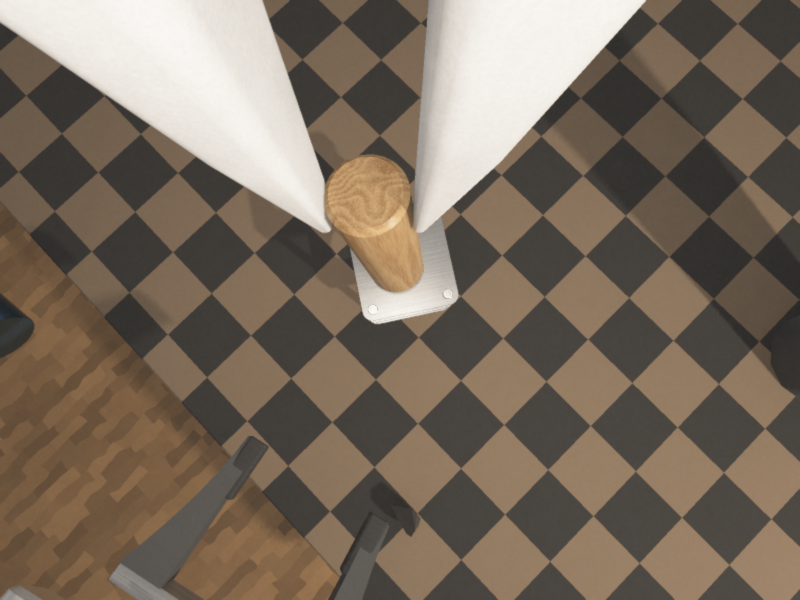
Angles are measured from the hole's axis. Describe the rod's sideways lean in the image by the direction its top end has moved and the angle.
Left, 5°

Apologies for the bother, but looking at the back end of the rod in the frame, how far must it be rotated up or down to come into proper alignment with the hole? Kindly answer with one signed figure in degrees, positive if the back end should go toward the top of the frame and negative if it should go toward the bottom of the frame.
-5°
